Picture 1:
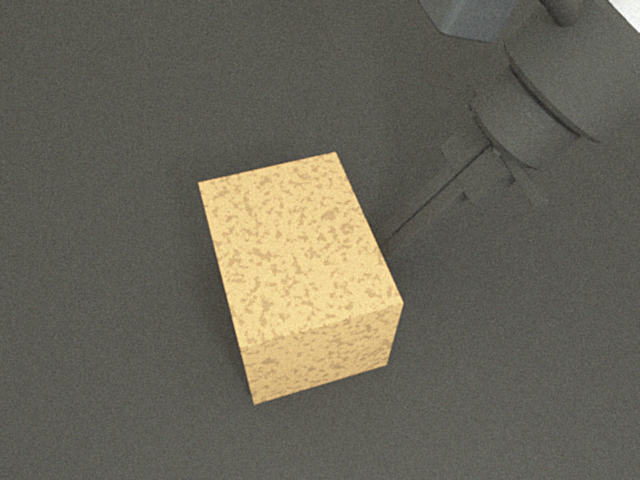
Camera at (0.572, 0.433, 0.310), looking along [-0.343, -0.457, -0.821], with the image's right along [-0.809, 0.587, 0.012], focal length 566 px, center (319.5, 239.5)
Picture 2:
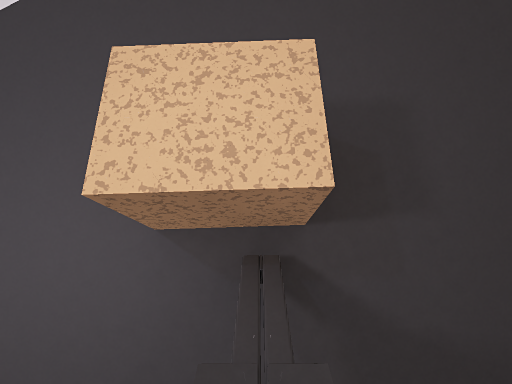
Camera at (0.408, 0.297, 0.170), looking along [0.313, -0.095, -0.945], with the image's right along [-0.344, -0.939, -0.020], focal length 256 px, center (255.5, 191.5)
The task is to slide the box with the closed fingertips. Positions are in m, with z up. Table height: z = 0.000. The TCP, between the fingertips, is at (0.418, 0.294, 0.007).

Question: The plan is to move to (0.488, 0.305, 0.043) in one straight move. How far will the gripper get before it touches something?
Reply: About 0.025 m

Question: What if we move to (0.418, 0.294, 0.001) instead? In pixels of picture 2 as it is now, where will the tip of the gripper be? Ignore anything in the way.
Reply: (261, 262)
